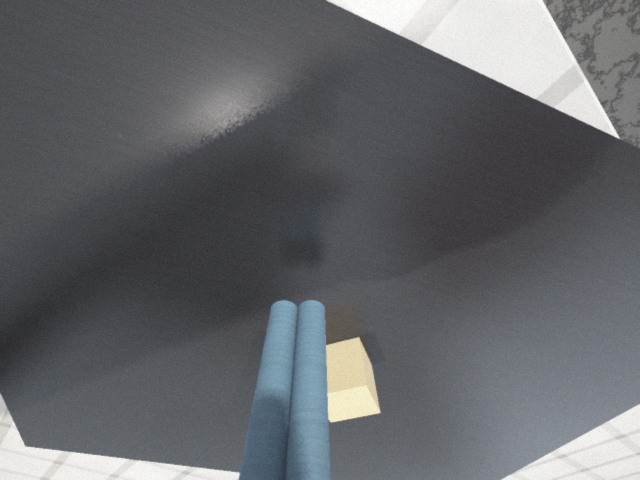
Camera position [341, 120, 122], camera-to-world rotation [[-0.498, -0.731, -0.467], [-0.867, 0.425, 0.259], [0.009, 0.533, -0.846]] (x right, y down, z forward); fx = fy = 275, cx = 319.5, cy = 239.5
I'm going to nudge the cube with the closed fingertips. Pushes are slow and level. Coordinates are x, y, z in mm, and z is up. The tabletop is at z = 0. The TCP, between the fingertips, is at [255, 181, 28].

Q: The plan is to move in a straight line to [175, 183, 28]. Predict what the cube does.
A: It slides, and turns clockwise by about 30° (seen from above).

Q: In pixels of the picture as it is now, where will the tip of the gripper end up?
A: [362, 394]

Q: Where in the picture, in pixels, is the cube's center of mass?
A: [345, 379]
